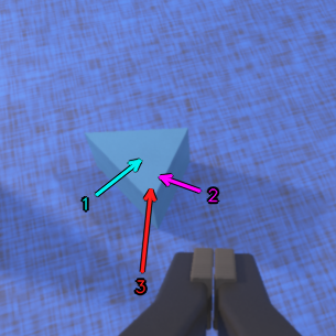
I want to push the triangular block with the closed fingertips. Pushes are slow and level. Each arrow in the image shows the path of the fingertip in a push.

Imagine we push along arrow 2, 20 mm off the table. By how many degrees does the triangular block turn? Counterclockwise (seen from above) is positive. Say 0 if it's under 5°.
0
